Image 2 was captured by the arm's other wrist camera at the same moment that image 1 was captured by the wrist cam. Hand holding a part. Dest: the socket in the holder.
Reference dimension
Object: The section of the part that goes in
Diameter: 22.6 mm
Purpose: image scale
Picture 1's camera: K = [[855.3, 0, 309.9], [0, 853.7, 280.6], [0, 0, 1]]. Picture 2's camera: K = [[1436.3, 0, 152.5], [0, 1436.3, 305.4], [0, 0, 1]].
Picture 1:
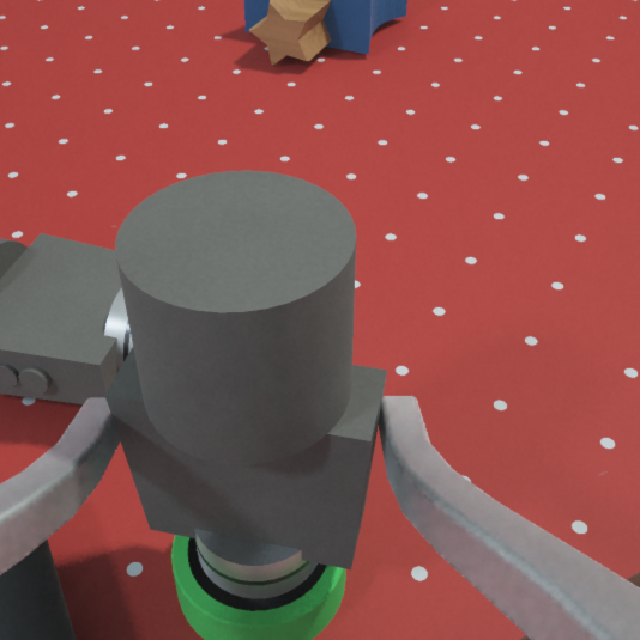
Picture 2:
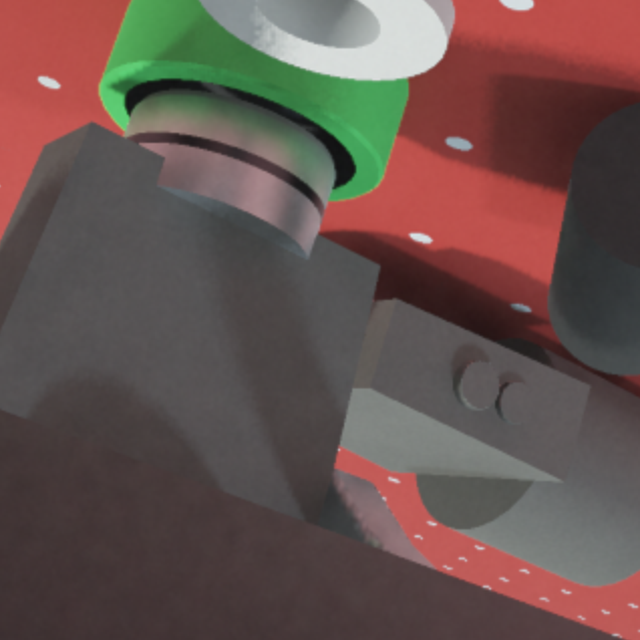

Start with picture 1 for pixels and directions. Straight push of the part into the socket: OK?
Yes. It's lined up and straight, so guide it straight in.

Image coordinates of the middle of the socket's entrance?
(259, 544)

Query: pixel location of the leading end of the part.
(260, 544)

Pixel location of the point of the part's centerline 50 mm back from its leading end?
(244, 342)

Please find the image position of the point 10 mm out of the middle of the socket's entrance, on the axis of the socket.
(256, 511)

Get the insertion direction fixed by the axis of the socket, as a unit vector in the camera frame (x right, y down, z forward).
[0.01, 0.78, 0.63]

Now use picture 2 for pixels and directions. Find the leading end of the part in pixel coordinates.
(235, 139)

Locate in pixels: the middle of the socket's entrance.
(238, 138)

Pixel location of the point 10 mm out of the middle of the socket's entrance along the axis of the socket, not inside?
(209, 223)

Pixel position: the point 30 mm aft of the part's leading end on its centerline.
(146, 403)

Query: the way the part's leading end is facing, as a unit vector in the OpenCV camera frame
[0.32, -0.92, 0.24]

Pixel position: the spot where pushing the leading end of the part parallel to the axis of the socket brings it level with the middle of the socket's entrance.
(236, 137)

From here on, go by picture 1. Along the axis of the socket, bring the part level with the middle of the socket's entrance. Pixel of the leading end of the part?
(260, 544)
